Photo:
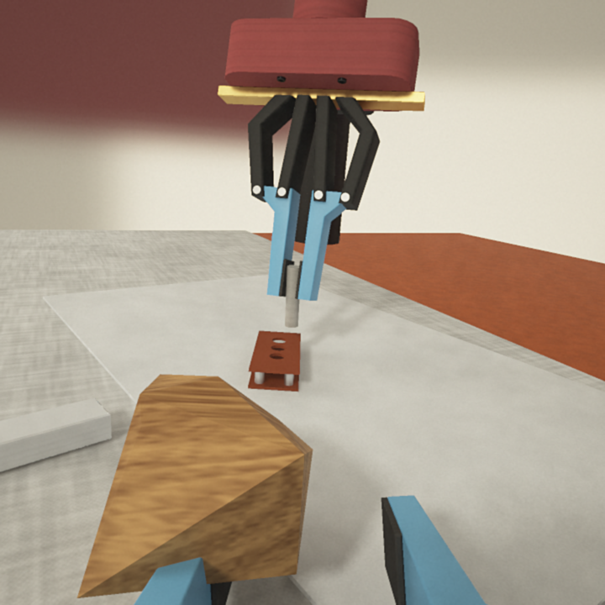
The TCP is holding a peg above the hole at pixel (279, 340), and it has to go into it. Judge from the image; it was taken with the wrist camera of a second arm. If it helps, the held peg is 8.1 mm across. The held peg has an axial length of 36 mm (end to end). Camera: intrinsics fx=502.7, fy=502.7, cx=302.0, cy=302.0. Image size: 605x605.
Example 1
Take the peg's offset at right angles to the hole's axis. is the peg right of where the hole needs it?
yes
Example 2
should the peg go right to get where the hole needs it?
no
